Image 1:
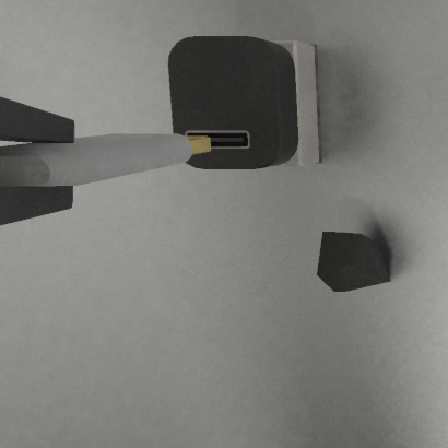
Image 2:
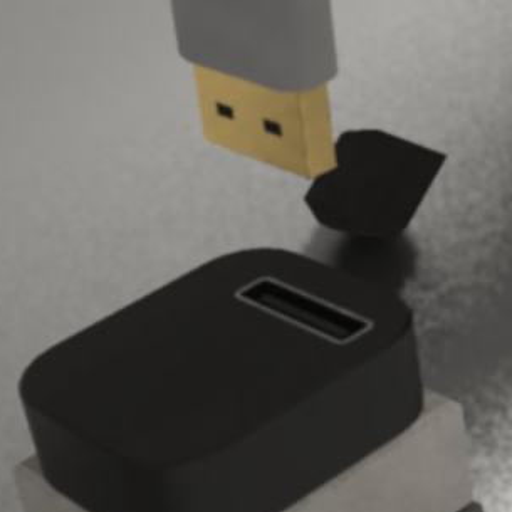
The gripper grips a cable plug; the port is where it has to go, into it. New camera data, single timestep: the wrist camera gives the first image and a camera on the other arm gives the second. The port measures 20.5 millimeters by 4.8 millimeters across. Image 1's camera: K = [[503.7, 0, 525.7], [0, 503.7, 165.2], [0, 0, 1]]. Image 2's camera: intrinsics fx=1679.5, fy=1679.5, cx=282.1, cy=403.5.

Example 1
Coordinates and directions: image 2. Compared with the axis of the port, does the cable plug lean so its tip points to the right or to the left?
Left
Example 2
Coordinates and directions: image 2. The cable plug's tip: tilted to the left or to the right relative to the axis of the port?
Left
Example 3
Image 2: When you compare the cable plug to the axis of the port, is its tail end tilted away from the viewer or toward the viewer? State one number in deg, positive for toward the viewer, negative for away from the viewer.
-1
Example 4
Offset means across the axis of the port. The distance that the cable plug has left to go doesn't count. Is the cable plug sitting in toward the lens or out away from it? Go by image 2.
out
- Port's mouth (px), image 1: x=217, y=139
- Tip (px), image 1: x=177, y=143
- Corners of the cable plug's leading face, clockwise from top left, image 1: x=142, y=135, x=210, y=136, x=211, y=151, x=143, y=151
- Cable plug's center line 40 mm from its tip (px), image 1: x=50, y=164
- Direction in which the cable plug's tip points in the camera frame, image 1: [0.00, -0.15, 0.99]
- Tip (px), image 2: x=268, y=153
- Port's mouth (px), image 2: x=302, y=309
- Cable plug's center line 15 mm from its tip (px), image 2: x=252, y=34
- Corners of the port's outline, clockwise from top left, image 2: x=237, y=294, x=265, y=278, x=370, y=325, x=342, y=342
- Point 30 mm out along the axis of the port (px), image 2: x=262, y=89
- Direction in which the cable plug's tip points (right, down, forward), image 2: [0.12, 0.84, 0.53]
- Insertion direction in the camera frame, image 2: [0.16, 0.82, 0.54]
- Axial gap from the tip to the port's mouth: 22 mm
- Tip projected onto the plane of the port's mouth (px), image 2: x=296, y=307
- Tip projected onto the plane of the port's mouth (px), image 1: x=220, y=139
